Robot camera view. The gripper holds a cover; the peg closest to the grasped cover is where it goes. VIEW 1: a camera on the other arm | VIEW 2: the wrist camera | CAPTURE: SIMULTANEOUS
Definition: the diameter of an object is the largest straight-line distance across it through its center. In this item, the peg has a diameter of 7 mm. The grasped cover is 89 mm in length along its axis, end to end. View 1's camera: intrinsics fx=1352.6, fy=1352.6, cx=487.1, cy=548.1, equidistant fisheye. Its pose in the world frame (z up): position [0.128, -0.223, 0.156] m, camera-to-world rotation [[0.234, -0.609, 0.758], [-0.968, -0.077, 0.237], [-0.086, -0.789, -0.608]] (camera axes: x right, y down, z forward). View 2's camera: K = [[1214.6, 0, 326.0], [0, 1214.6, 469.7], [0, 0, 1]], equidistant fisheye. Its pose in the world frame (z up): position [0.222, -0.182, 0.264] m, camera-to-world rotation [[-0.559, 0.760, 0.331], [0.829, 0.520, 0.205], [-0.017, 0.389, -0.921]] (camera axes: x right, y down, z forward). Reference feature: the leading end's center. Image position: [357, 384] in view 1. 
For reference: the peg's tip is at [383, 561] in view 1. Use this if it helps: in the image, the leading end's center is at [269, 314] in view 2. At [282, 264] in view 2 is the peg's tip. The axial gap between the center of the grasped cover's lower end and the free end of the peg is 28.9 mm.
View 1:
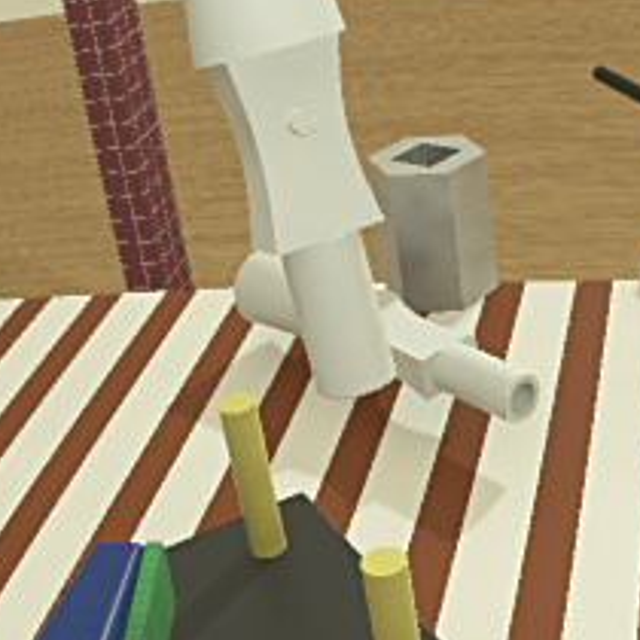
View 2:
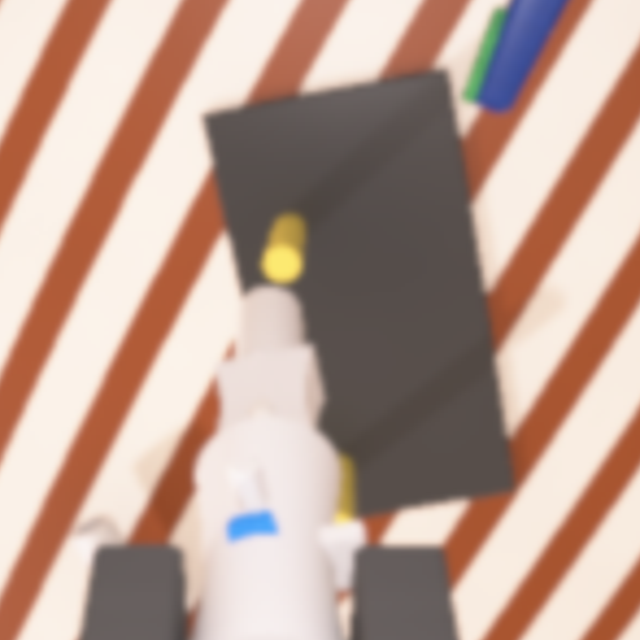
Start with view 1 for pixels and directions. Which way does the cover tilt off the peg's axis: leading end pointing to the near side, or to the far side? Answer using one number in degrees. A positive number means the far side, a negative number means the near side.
-12
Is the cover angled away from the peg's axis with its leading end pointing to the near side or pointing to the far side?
near side
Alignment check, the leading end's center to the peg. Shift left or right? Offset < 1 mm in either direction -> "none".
none
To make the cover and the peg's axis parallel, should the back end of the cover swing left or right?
right
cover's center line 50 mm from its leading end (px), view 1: [263, 25]
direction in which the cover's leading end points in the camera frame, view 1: [0.21, 0.88, 0.43]
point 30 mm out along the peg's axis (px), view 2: [273, 304]
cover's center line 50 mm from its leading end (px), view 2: [268, 490]
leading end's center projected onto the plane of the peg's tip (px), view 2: [278, 274]
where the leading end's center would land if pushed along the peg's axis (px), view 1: [384, 551]
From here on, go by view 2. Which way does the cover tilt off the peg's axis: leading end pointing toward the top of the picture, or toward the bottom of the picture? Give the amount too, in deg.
up, 13 deg
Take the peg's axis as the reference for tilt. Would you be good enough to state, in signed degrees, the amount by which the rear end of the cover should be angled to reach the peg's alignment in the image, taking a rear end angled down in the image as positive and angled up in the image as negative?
-13°
